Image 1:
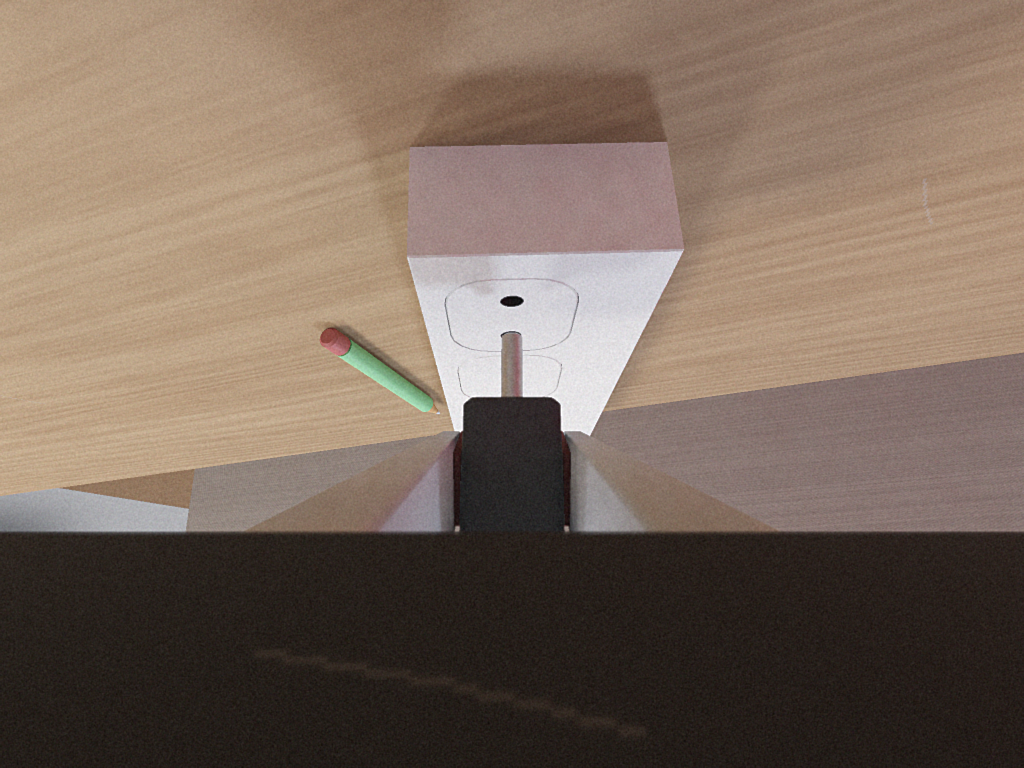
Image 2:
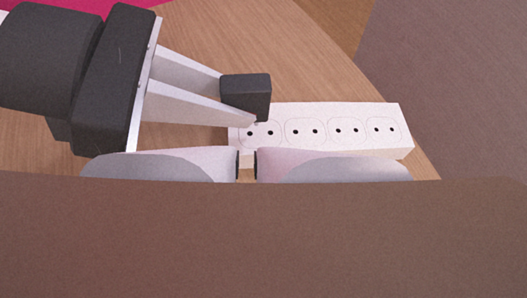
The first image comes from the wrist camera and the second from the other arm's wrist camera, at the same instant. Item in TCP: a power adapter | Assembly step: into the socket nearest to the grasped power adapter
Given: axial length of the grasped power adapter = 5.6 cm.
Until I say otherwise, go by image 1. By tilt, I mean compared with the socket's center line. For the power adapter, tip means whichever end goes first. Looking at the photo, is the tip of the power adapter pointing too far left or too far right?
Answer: It's pointing too far right.
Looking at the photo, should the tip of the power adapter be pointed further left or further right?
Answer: It should be pointed further left.
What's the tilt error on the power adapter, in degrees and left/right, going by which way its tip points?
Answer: 2.1° right
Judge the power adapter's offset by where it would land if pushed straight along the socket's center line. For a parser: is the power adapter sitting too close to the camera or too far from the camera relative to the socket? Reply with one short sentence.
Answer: It is too close to the camera.
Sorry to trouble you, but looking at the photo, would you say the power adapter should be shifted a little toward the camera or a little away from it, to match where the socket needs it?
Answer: away
